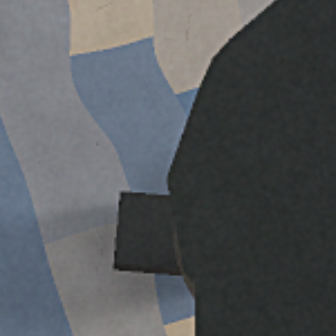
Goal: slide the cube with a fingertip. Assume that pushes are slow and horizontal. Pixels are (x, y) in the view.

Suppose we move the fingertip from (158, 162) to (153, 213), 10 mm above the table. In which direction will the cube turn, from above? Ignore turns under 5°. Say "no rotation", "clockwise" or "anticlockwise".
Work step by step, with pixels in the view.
In the view, it goes mostly down.
The center of mass is at (151, 234).
The push's line passes through the center of mass.
Pushing down, through the center of mass, slides it with almost no turn.
Answer: no rotation
